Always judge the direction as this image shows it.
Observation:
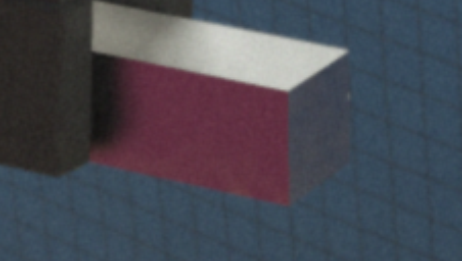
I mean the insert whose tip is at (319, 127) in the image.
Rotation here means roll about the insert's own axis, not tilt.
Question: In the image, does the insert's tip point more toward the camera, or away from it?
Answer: Toward
